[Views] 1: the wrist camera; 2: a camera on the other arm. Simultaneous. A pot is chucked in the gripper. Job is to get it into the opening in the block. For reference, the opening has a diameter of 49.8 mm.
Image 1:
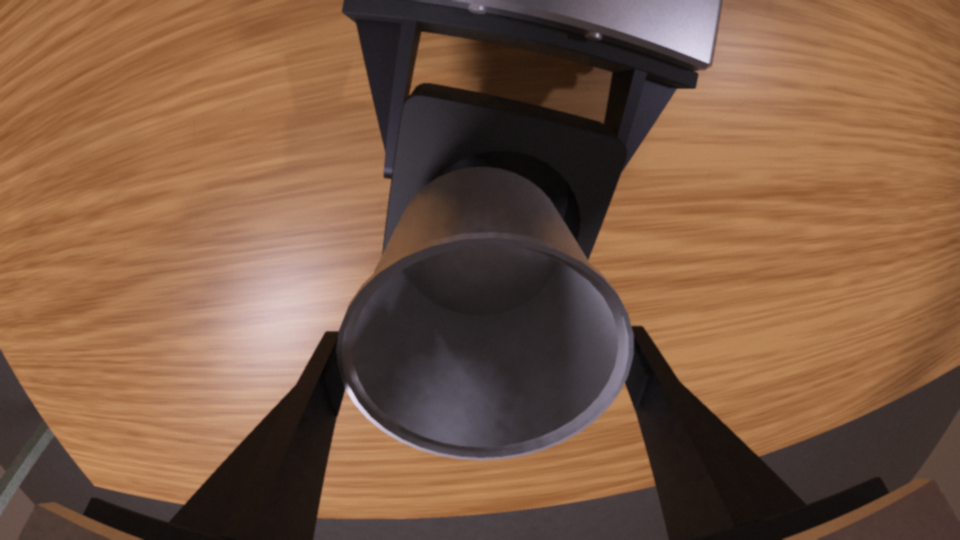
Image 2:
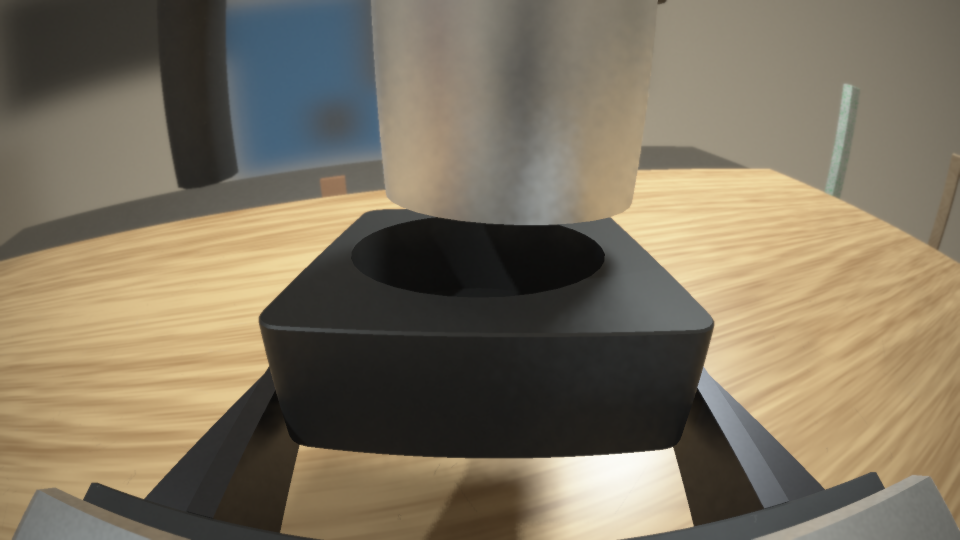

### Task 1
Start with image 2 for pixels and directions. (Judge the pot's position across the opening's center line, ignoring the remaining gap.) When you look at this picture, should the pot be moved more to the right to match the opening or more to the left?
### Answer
left
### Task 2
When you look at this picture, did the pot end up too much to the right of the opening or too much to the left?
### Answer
right
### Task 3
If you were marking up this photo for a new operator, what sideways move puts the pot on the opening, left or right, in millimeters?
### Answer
Left, 5.9 mm
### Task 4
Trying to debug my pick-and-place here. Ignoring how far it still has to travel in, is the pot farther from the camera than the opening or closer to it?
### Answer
Farther
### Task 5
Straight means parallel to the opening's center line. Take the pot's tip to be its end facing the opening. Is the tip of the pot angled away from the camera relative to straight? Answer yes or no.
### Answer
yes
